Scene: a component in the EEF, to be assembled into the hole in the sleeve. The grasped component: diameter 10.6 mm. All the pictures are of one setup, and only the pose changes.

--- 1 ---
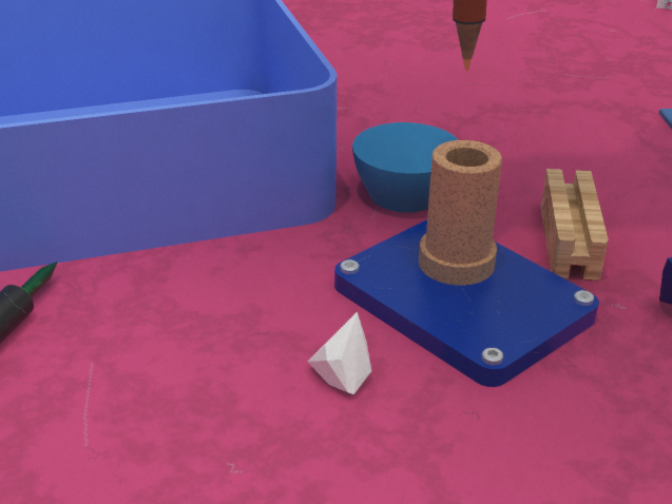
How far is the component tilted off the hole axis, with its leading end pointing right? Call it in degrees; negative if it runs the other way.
+3
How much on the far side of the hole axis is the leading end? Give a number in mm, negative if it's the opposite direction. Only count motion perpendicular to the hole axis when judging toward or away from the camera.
+15.5
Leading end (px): (466, 70)
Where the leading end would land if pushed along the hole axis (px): (460, 133)

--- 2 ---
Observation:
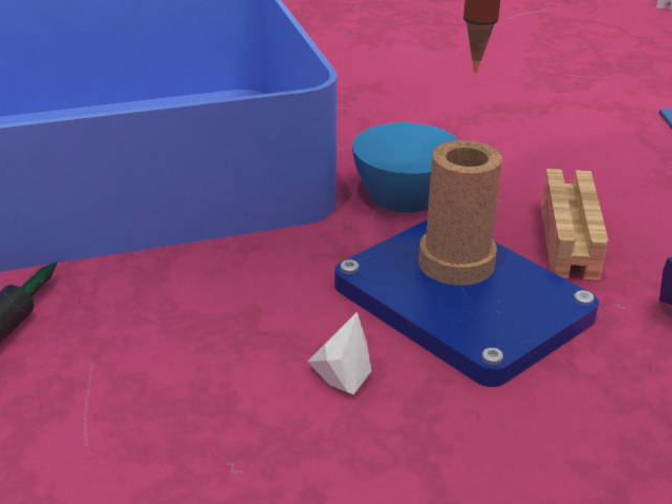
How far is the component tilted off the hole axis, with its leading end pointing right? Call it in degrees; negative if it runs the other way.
0
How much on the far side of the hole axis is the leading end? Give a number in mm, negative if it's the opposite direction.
0.0
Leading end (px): (475, 72)
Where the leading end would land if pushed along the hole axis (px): (467, 155)

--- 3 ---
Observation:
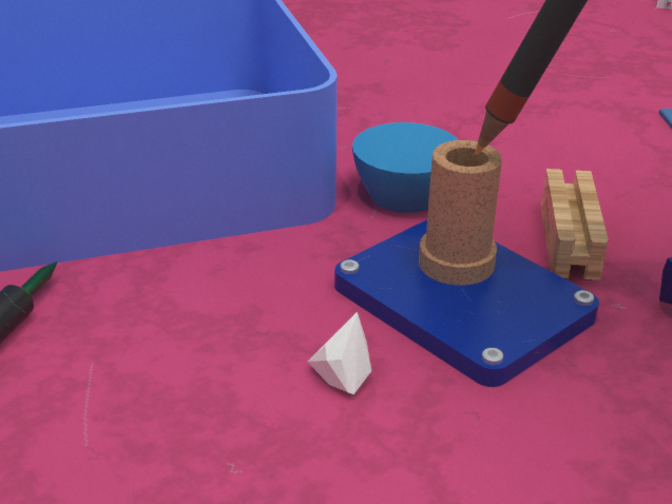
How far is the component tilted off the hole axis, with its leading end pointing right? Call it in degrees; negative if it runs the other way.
-22
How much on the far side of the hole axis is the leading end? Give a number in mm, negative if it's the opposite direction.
-0.9
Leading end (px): (476, 154)
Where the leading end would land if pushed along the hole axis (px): (475, 157)

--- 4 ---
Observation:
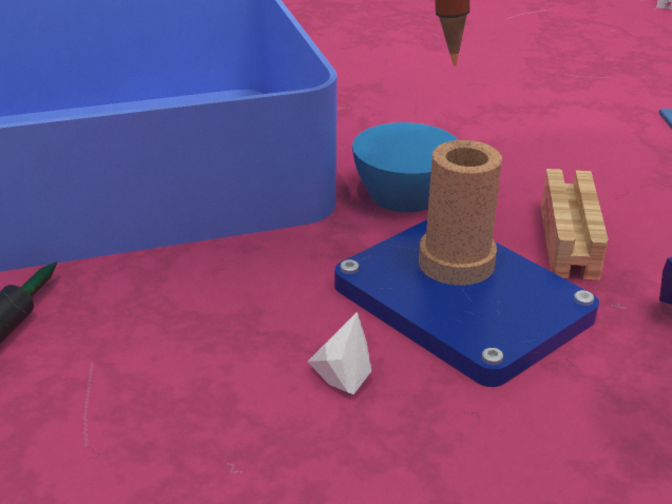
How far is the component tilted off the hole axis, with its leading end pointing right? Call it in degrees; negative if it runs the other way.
+7
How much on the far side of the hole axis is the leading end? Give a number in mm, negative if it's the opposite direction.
+4.8
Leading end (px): (454, 65)
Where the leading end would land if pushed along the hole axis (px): (447, 147)

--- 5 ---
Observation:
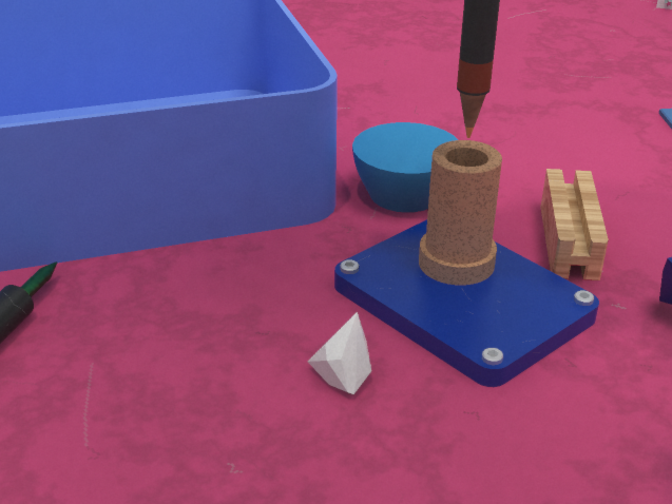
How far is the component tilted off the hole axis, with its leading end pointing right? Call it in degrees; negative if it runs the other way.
0
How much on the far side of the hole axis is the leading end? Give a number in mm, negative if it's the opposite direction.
+1.1
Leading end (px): (468, 137)
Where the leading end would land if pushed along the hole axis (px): (466, 153)

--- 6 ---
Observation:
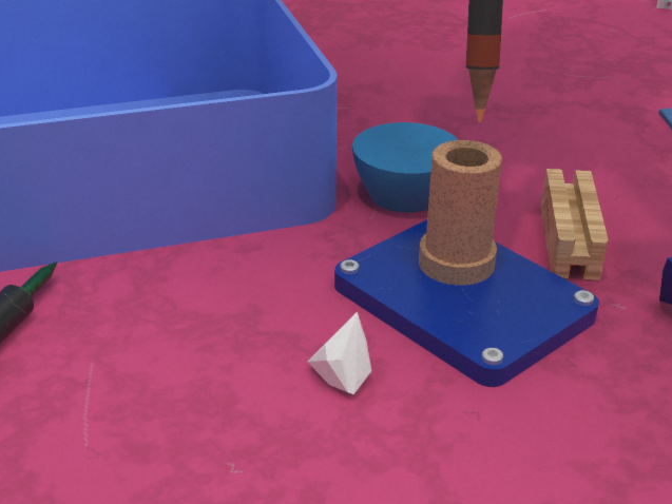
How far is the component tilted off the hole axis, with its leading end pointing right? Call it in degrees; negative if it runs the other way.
+3
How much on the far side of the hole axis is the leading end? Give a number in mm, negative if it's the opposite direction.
+0.8
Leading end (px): (479, 122)
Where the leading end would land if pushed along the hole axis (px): (476, 155)

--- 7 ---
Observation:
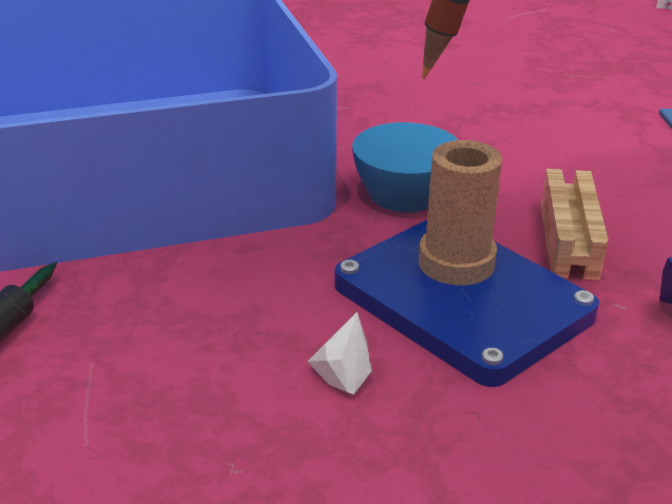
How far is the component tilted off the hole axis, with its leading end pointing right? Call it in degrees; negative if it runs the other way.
-15
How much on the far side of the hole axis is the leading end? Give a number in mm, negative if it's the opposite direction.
-3.3
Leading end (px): (423, 78)
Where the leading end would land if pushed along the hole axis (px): (418, 156)

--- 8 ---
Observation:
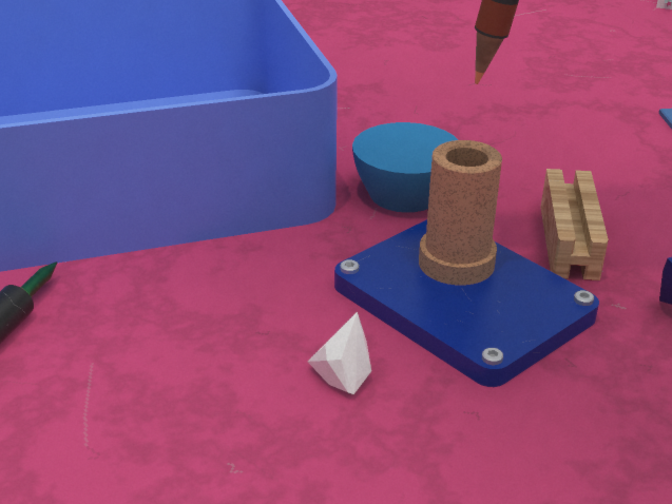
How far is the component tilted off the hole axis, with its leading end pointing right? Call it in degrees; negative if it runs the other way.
-10
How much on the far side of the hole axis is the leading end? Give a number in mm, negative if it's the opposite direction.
-3.0
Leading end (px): (476, 83)
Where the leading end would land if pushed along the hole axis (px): (468, 159)
